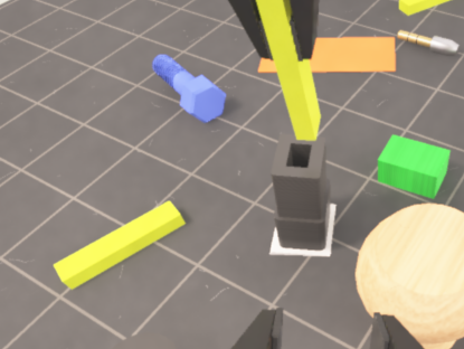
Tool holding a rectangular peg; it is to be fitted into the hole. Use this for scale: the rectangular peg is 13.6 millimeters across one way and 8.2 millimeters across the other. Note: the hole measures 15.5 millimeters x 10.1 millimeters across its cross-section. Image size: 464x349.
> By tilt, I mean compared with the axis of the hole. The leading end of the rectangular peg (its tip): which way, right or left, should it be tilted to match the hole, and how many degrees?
Left, 8°
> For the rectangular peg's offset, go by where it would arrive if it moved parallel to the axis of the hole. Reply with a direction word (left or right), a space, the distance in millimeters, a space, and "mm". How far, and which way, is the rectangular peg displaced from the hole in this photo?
right 5.2 mm
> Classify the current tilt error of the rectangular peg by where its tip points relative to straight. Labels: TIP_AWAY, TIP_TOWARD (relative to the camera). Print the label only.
TIP_AWAY
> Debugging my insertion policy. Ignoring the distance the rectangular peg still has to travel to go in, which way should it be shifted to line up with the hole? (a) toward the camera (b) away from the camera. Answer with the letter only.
b
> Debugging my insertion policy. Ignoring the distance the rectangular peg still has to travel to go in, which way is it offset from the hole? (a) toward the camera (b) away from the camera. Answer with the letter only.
a
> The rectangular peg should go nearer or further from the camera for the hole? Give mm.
Further, 1.5 mm.
